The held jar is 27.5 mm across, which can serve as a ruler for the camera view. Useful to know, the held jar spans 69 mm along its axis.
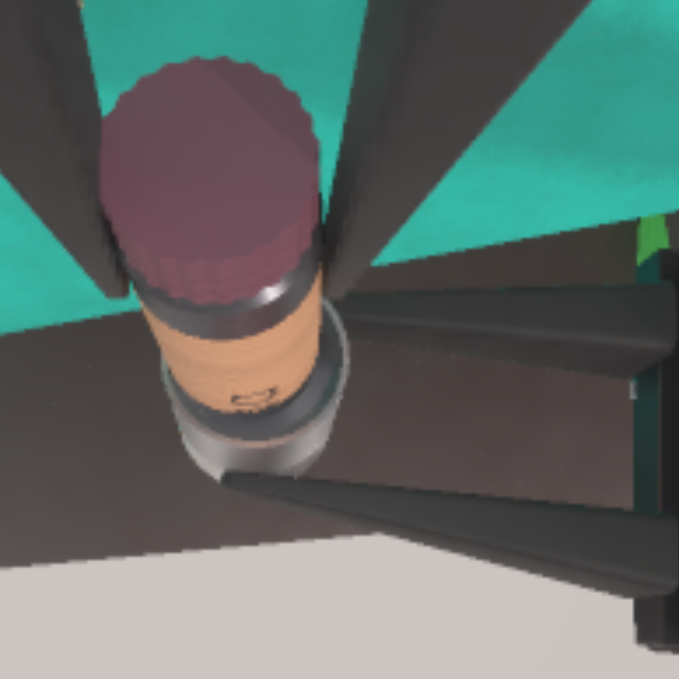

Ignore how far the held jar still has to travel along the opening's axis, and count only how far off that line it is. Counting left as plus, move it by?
-2.0 mm
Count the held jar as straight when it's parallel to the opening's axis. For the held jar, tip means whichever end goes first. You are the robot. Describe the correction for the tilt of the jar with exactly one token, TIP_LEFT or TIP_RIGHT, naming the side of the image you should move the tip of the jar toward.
TIP_LEFT
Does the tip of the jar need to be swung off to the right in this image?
No.
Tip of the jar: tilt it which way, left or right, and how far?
3° to the left
